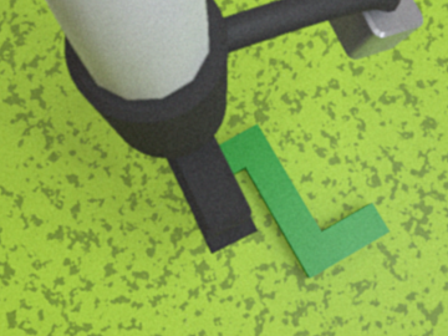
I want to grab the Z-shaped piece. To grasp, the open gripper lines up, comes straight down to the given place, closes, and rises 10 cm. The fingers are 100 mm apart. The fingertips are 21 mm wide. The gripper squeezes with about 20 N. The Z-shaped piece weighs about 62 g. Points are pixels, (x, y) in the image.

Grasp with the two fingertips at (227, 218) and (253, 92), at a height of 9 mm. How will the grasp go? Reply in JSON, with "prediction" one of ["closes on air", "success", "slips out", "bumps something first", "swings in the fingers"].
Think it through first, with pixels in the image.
Way in: clear.
The fingers overlap it by 5 mm from their tips.
Width at the pads: 44 mm
Once gripped, the pads press on it about 30° from head-on.
Weight: about 62 g
Center of mass: (282, 199), 47 mm horizontally from the middle of where it's gripped
The pads can hold that.
Answer: {"prediction": "success"}
